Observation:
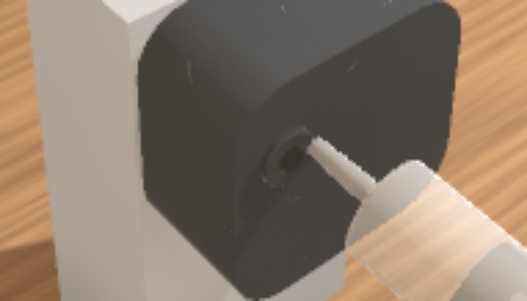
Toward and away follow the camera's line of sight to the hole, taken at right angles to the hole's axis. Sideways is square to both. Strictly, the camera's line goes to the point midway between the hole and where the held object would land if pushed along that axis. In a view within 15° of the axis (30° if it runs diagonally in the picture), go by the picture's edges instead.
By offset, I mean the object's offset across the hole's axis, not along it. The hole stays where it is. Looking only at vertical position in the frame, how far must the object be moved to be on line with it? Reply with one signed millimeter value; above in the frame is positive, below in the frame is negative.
-4 mm
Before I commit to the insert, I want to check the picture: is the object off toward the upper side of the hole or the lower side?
It's off toward the upper side in the picture.
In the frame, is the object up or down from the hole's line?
It's up from the line in the frame.
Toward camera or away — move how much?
2 mm toward the camera.
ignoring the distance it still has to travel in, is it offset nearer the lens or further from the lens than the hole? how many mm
further from the lens, 2 mm
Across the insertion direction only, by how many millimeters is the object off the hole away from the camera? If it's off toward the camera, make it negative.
+2 mm
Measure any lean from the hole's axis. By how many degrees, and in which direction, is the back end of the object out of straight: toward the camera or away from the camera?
10°, away from the camera
